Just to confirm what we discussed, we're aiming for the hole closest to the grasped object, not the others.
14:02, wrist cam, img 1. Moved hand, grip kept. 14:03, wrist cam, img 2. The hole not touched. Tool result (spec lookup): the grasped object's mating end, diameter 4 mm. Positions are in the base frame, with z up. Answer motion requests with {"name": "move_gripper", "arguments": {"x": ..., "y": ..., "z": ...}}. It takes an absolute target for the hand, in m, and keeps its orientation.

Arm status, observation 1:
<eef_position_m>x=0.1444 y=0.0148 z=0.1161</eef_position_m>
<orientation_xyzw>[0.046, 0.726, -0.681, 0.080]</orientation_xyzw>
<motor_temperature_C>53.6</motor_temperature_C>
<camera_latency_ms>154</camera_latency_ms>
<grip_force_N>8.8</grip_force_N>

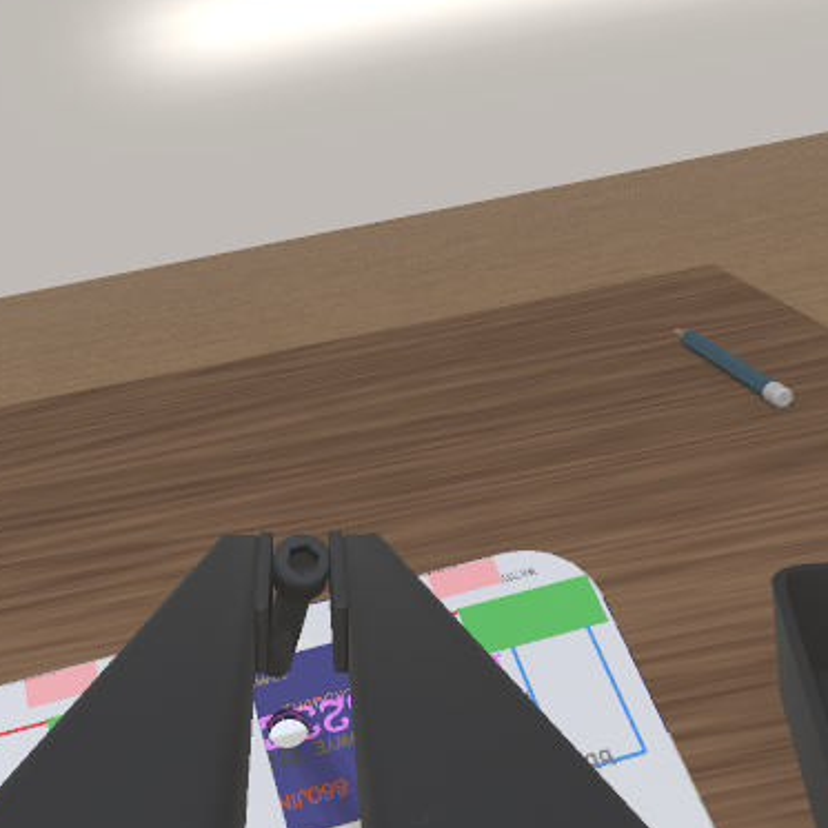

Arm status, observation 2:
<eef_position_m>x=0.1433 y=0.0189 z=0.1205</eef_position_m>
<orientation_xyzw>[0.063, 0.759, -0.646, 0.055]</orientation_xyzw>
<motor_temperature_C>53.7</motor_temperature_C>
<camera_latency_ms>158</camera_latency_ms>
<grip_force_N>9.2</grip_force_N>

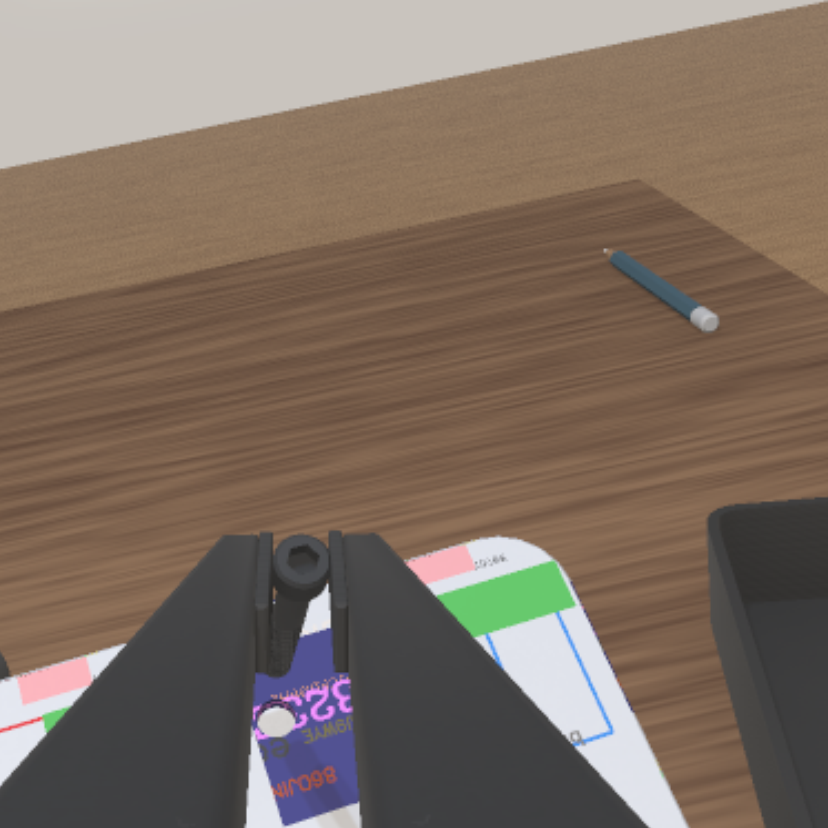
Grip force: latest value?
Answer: 9.2 N
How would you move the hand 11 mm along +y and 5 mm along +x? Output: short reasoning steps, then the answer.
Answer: Now at x=0.1433 y=0.0189 z=0.1205
Move by x=0.0050 y=0.0110 z=0.0000
x: 0.1433 + 0.0050 = 0.1483
y: 0.0189 + 0.0110 = 0.0299
z: 0.1205 + 0.0000 = 0.1205
Final answer: {"name": "move_gripper", "arguments": {"x": 0.1483, "y": 0.0299, "z": 0.1205}}
